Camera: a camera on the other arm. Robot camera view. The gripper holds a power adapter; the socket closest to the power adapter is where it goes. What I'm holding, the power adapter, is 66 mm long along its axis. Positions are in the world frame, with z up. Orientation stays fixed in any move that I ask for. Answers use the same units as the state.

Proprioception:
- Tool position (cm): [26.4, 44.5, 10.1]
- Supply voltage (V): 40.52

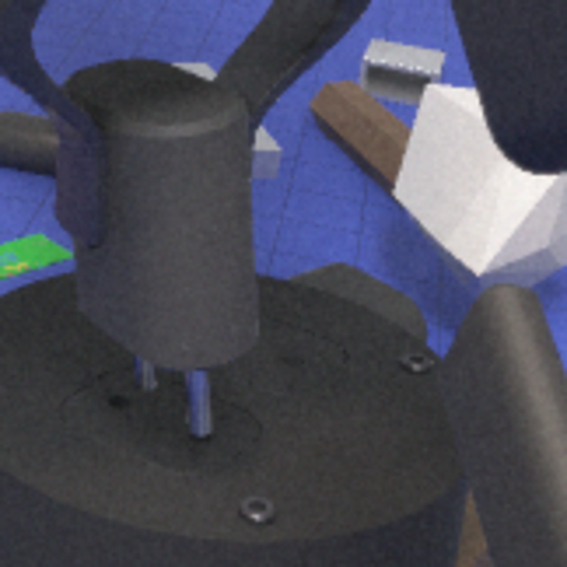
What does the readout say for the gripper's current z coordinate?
10.1

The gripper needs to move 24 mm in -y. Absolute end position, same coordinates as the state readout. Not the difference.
[26.4, 42.1, 10.1]
